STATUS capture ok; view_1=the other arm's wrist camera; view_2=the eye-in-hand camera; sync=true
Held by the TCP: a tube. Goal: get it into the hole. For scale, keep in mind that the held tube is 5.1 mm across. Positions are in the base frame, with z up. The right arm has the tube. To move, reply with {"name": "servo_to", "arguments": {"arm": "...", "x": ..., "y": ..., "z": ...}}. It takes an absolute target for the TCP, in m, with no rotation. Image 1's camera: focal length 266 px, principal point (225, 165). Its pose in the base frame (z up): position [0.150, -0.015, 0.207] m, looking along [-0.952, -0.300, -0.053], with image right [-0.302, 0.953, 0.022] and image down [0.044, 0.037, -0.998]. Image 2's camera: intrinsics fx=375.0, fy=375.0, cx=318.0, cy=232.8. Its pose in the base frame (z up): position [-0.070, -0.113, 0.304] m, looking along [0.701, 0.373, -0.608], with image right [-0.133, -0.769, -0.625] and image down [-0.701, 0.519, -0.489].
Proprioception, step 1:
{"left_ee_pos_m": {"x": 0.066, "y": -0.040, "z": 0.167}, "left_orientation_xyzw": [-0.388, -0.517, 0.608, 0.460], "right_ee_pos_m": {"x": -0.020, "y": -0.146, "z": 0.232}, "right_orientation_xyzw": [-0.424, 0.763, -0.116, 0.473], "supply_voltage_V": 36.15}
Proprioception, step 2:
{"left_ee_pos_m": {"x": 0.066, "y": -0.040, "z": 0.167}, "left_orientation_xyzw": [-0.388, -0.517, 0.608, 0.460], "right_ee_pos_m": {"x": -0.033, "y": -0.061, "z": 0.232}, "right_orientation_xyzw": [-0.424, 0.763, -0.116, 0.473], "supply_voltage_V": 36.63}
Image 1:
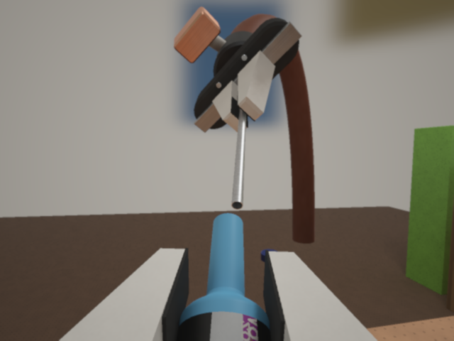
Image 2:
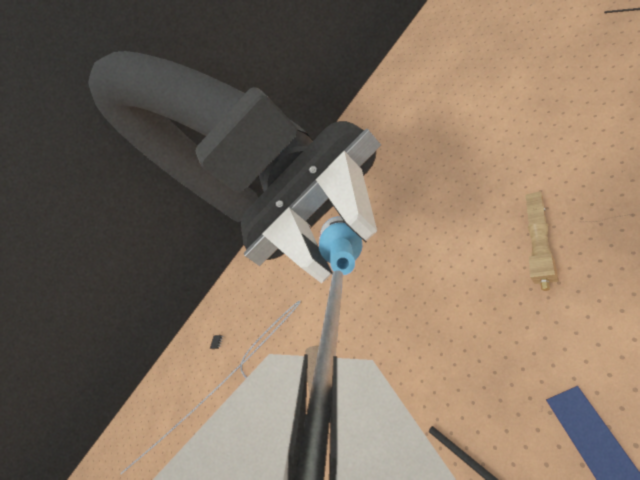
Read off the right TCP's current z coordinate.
0.232 m
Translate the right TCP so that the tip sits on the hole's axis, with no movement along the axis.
{"name": "servo_to", "arguments": {"arm": "right", "x": -0.032, "y": -0.065, "z": 0.232}}
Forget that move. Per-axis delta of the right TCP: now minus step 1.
{"x": -0.013, "y": 0.085, "z": 0.000}
